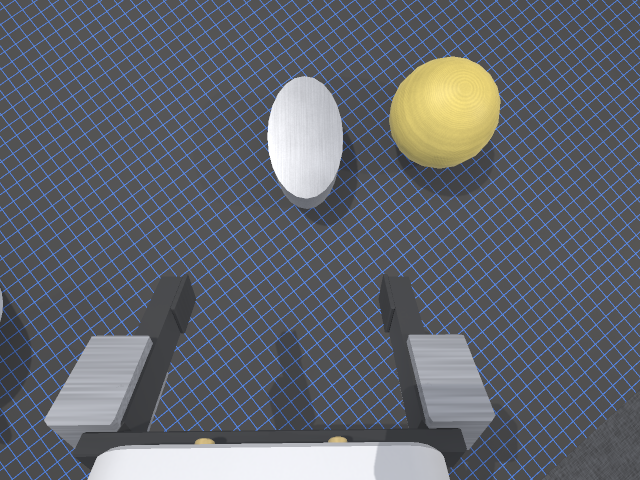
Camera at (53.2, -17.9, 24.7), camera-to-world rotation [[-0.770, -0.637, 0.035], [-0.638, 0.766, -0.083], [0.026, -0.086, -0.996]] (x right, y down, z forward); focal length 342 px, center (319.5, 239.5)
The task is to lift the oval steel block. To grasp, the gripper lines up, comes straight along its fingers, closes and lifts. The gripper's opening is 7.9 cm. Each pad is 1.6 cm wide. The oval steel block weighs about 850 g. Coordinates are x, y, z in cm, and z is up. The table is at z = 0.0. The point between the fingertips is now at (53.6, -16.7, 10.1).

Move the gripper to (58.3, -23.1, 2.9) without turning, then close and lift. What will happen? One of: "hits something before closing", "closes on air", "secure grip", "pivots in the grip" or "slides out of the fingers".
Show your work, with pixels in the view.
Open fingertips: (240, 157) and (361, 158)
Their height above the table: 2.9 cm
Way in: clear.
The fingers overlap it by 1.8 cm from their tips.
Width at the pads: 4.6 cm
Once gripped, the pads press on it about 5° from head-on.
Weight: about 850 g
Center of mass: (305, 146)
The pads can hold that.
Answer: secure grip

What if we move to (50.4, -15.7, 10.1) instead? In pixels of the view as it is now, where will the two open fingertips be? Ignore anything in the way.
(234, 354) and (424, 353)

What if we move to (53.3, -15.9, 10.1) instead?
(182, 306) and (371, 305)
